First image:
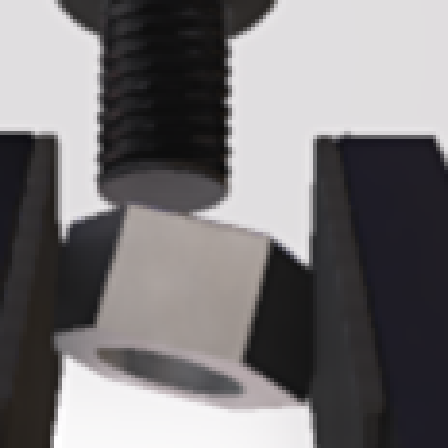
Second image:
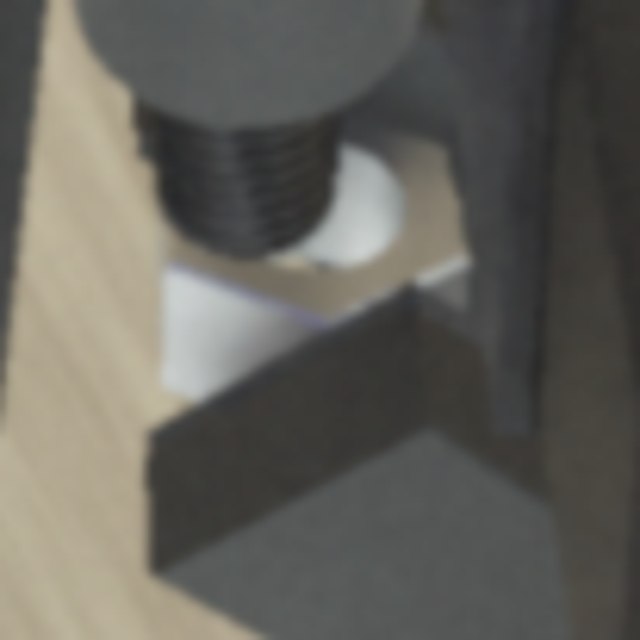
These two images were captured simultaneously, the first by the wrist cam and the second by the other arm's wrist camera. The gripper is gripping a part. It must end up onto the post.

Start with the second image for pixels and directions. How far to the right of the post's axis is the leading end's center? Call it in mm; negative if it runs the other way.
3.4
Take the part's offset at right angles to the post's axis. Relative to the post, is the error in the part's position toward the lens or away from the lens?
Away from the lens
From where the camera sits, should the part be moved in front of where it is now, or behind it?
in front
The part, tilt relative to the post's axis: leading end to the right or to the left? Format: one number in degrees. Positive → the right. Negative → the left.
2
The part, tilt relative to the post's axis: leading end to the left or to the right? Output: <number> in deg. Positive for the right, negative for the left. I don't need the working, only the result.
2
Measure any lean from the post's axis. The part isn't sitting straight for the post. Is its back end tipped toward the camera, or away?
Toward
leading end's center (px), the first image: (200, 251)
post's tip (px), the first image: (163, 194)
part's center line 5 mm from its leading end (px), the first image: (182, 321)
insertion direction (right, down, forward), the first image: [0.01, -0.90, 0.44]
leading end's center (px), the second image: (310, 202)
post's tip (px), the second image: (246, 184)
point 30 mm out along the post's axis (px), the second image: (246, 492)
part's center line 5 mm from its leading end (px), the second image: (306, 273)
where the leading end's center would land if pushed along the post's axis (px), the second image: (312, 139)
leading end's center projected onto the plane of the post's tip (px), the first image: (200, 175)
